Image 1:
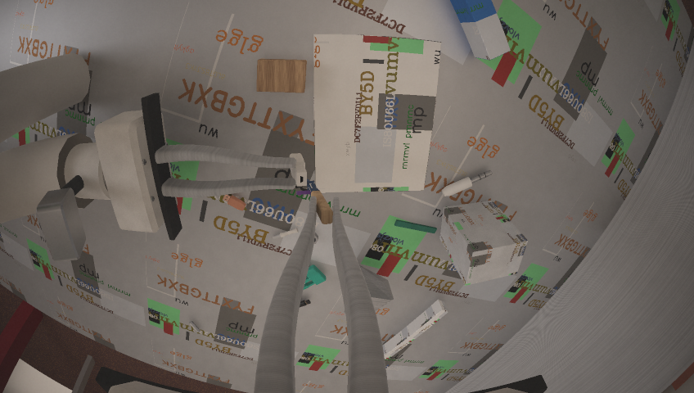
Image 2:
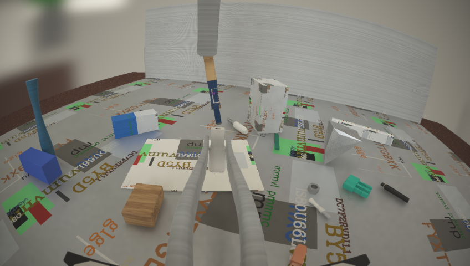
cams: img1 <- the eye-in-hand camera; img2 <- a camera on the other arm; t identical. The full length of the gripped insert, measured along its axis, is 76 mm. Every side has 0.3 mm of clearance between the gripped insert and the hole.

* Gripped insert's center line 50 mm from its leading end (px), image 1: (319, 202)
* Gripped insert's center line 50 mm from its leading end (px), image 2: (209, 67)
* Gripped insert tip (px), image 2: (219, 124)
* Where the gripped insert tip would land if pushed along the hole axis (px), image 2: (218, 127)
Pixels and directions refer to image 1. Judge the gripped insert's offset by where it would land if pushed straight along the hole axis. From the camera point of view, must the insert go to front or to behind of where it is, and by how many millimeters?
To front, 2 mm
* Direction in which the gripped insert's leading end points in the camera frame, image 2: [0.14, 0.95, 0.28]
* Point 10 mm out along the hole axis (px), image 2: (218, 116)
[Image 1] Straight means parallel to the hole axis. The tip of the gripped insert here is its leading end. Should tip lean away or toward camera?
toward
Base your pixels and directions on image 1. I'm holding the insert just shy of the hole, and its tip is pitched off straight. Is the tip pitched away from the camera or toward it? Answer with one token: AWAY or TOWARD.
AWAY
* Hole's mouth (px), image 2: (217, 128)
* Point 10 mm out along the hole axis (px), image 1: (303, 184)
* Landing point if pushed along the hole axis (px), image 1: (307, 180)
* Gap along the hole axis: 3 mm
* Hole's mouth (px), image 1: (301, 179)
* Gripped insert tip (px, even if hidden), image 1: (307, 181)
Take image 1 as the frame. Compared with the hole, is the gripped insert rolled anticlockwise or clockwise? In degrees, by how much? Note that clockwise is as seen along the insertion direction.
Can't tell exactly from this view: probably between 24° clockwise and 16° anticlockwise. A closer look or another angle would help.
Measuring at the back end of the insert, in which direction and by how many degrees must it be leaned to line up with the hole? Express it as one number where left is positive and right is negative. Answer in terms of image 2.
-11°
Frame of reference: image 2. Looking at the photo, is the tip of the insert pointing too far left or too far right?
It's pointing too far right.
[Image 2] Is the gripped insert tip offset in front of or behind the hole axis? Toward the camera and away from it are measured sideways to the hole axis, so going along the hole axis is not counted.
Behind
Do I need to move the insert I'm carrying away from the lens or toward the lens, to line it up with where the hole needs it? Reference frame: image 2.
I need to move it toward the lens.
